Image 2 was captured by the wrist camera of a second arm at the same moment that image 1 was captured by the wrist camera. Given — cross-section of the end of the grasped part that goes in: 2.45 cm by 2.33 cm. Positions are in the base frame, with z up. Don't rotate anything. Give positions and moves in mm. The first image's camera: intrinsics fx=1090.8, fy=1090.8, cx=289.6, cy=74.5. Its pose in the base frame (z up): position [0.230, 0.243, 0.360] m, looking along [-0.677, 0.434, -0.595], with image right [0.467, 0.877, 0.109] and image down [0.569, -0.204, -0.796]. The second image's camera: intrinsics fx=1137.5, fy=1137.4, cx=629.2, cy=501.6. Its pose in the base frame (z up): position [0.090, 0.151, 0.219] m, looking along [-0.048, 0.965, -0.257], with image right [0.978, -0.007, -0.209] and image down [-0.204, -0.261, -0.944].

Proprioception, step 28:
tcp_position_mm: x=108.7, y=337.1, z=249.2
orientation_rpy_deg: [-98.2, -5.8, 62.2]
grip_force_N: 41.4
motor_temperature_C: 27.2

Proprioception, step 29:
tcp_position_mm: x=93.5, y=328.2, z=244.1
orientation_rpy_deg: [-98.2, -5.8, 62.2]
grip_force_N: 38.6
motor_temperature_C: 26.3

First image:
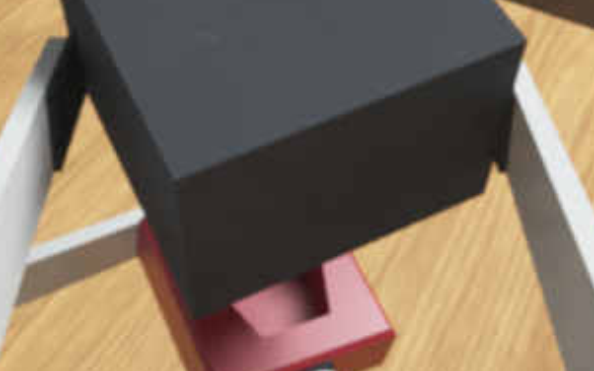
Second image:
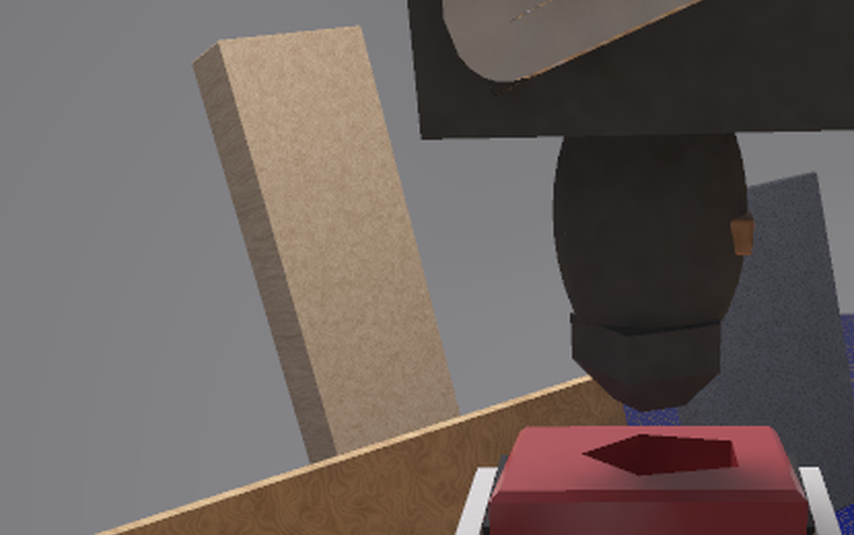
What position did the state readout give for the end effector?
x=93.5, y=328.2, z=244.1
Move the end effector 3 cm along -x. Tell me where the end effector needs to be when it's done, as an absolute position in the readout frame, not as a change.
x=63.5, y=328.2, z=244.1
